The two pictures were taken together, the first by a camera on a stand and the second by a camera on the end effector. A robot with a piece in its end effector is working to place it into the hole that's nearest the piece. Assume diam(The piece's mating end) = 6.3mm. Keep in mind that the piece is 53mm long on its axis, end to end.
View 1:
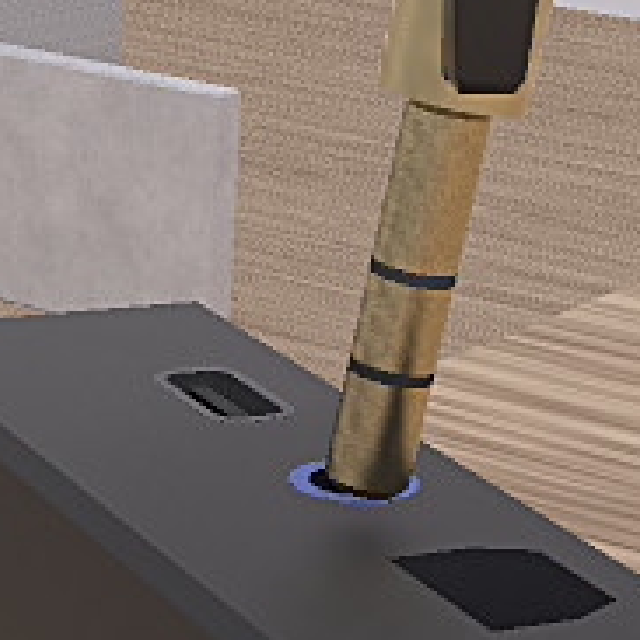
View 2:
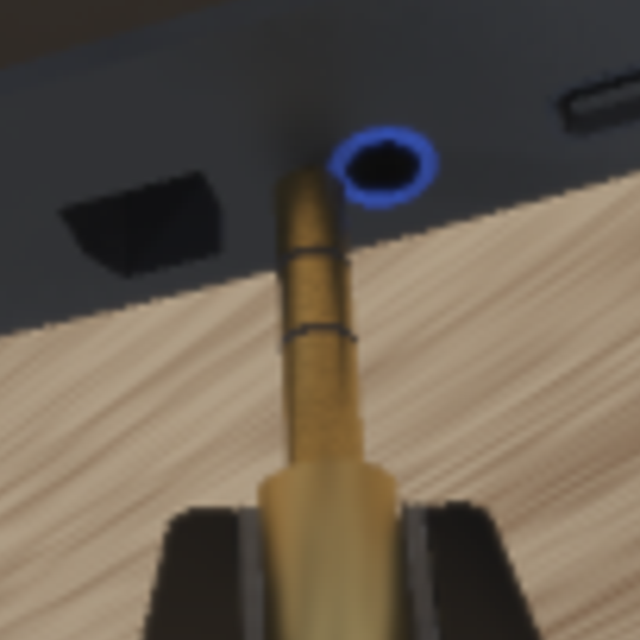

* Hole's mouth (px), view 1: (353, 481)
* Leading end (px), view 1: (364, 489)
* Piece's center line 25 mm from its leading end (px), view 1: (436, 163)
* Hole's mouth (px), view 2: (383, 167)
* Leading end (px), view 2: (308, 180)
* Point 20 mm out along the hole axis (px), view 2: (405, 341)
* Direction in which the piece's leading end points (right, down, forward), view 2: [0.00, -0.74, 0.67]
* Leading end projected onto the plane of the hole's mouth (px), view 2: (306, 166)
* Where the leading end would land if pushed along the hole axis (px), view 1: (362, 512)
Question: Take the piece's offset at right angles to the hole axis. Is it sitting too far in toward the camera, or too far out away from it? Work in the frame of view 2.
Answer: Too far in toward the camera
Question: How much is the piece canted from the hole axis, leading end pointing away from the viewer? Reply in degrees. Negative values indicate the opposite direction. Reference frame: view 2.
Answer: -9
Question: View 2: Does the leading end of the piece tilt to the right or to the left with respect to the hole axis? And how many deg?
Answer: Right, 1°
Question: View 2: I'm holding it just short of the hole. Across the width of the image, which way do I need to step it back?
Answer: To the right.
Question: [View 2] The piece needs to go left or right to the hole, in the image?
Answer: Right
